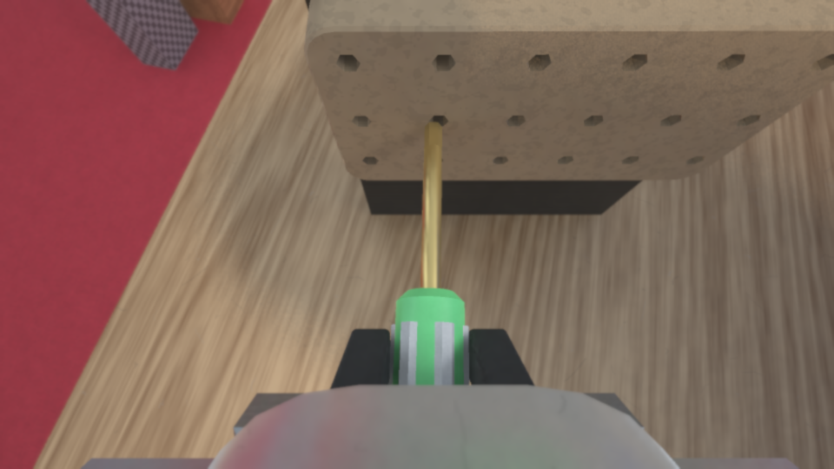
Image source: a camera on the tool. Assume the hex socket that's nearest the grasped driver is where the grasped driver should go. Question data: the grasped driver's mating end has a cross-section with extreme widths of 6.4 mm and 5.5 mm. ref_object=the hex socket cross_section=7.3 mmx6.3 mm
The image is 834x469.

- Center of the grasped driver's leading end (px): [433, 126]
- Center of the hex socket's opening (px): [438, 121]
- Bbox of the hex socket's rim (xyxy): [429, 115, 448, 126]
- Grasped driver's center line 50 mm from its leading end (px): [431, 257]
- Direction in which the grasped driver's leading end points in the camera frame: [0.03, -0.94, 0.34]
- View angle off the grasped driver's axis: 54°
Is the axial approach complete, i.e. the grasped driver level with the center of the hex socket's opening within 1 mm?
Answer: Yes
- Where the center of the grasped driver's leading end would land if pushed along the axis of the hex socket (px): [433, 125]
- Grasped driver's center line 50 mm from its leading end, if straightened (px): [435, 257]
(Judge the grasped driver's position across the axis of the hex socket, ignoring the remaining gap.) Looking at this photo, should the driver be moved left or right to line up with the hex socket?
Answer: It should be moved right.
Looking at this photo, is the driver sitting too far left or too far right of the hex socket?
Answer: It's sitting too far left.
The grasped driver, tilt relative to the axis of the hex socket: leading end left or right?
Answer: Right
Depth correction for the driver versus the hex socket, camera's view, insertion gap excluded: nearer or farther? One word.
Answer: nearer
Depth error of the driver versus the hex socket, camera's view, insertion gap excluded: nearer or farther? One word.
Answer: farther
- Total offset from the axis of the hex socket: 3.1 mm
